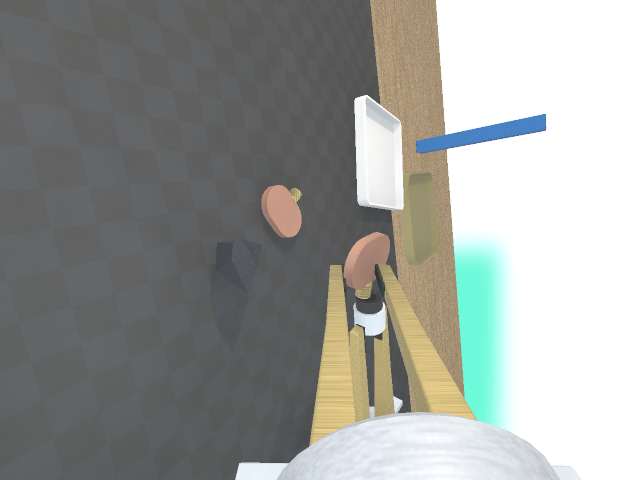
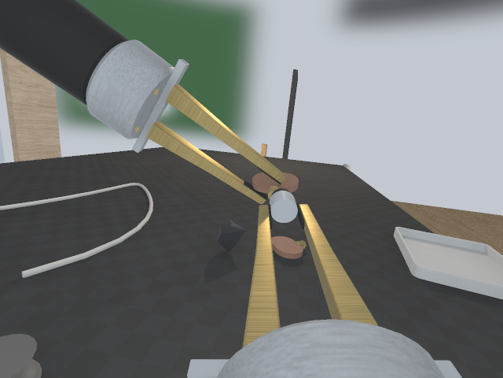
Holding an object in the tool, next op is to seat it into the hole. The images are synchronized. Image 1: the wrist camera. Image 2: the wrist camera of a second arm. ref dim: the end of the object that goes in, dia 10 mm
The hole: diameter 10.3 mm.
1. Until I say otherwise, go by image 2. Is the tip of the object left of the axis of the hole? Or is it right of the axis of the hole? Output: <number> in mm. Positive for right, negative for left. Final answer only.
-6.3
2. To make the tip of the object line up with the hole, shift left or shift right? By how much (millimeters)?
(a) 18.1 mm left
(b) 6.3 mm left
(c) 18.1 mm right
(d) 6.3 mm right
d
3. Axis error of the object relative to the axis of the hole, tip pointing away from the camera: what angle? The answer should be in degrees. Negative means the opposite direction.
+6.4
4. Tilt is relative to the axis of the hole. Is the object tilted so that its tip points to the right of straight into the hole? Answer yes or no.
no
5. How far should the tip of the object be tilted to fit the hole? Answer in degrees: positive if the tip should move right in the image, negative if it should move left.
+8.1°
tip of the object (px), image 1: (362, 294)
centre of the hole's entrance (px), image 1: (368, 295)
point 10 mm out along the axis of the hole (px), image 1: (368, 282)
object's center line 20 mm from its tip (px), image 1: (367, 266)
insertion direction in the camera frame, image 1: [0.09, 0.92, 0.39]
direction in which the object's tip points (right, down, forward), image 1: [-0.09, 0.92, 0.38]
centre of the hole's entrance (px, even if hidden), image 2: (281, 197)
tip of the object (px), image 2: (273, 196)
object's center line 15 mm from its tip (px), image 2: (274, 187)
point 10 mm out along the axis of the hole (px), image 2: (280, 192)
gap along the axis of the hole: 3.9 mm
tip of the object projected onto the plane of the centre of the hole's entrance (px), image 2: (273, 198)
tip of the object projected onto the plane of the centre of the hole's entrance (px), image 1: (362, 300)
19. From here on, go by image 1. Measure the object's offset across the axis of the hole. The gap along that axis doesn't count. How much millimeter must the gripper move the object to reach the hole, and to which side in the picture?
3.9 mm to the right
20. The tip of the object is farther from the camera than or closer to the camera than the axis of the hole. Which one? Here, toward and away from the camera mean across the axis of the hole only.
closer
